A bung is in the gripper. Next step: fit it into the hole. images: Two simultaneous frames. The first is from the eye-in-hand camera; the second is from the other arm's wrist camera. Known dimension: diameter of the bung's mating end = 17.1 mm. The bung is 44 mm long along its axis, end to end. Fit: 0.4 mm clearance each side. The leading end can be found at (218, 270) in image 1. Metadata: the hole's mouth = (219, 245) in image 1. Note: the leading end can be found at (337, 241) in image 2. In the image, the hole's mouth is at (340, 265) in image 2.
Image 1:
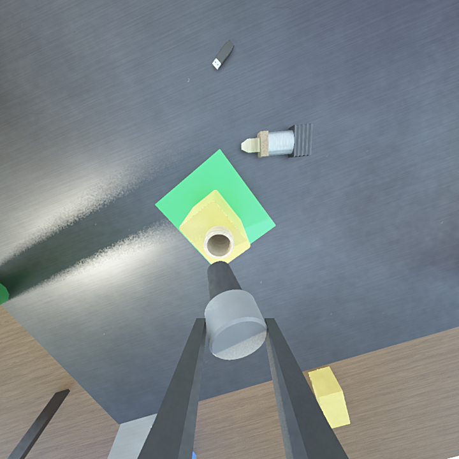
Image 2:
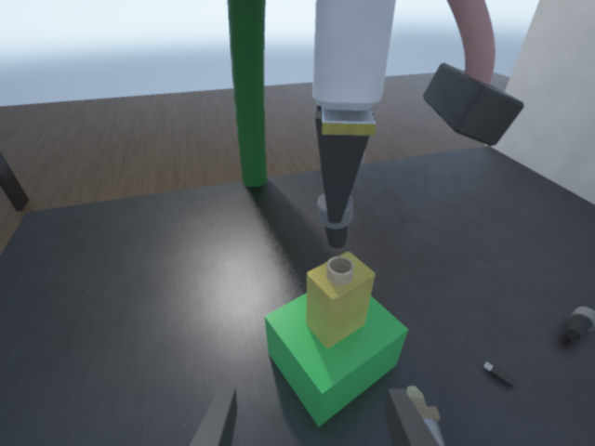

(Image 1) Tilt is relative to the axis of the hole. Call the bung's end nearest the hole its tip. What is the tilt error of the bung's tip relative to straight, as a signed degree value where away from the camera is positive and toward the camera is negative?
-6.1°
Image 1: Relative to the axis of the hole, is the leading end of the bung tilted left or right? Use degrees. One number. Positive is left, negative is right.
+11.4
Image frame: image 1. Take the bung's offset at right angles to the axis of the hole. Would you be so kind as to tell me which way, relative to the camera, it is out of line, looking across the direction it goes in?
Away from the camera
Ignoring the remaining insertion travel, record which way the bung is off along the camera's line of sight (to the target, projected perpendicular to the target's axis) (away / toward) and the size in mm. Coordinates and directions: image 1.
Away, 5 mm
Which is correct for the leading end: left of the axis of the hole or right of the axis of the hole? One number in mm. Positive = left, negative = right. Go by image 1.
0
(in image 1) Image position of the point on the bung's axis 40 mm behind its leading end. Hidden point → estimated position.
(237, 331)
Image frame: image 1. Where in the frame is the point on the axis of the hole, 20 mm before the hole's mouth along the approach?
(218, 258)
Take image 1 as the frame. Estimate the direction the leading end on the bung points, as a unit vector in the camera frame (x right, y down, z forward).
[-0.23, -0.41, 0.88]
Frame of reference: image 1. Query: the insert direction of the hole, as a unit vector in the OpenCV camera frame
[-0.04, -0.32, 0.95]
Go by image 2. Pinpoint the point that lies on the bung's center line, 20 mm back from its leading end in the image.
(336, 224)
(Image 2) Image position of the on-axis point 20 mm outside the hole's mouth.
(342, 247)
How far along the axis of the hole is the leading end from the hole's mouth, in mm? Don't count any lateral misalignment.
26 mm
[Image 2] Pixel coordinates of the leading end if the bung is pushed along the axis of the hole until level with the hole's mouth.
(334, 265)
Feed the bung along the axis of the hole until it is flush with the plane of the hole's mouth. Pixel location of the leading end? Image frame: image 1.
(219, 251)
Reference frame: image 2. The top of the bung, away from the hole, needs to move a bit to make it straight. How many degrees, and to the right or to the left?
5.1° to the right
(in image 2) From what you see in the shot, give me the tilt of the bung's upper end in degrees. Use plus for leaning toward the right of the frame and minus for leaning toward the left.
-5.1°
